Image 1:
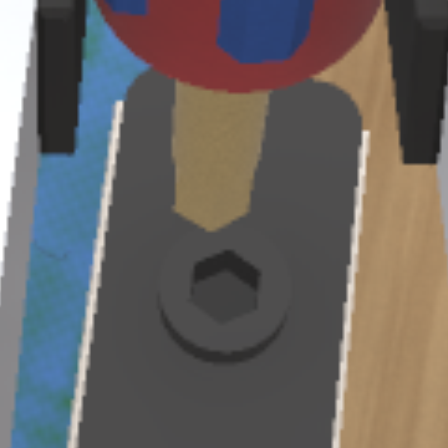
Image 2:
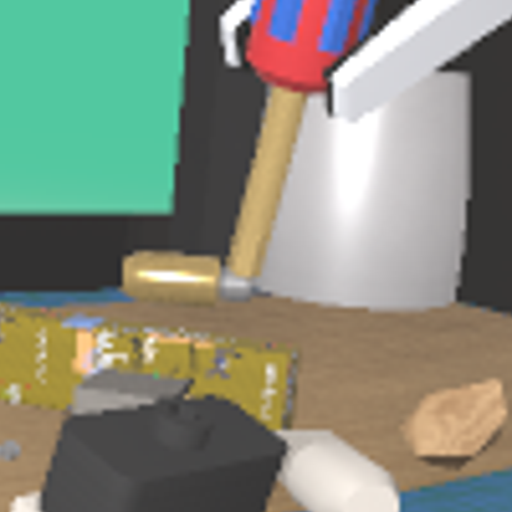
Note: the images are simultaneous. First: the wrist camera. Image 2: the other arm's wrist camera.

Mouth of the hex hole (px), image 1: x=225, y=286
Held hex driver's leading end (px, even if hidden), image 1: x=211, y=194
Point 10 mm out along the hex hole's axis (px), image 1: x=228, y=261
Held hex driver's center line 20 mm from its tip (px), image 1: x=221, y=100
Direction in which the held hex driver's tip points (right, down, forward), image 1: [-0.02, 0.44, 0.90]
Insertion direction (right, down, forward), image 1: [-0.01, 0.36, 0.93]
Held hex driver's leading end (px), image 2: x=243, y=272
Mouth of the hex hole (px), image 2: x=184, y=412
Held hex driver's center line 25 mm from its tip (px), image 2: x=273, y=158
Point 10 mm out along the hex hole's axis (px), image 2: x=198, y=371
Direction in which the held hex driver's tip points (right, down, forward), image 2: [-0.21, 0.92, 0.32]
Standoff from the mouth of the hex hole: 34.2 mm
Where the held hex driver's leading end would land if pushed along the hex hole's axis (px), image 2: x=193, y=417
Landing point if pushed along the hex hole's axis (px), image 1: x=203, y=289
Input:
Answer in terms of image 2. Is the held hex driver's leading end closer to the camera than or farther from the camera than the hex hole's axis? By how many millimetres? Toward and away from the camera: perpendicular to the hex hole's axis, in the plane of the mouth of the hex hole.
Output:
0.9 mm closer
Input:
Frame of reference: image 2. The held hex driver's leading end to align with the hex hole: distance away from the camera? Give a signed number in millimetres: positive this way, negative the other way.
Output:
0.9
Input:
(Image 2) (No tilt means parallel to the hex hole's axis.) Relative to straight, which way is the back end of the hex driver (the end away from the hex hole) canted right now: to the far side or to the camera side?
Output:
Camera side
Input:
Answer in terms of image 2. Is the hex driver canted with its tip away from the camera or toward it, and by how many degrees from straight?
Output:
Tip away from the camera, 4°
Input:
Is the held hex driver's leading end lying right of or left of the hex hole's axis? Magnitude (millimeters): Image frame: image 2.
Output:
2.0 mm right
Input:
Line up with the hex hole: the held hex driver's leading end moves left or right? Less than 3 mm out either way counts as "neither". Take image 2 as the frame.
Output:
neither
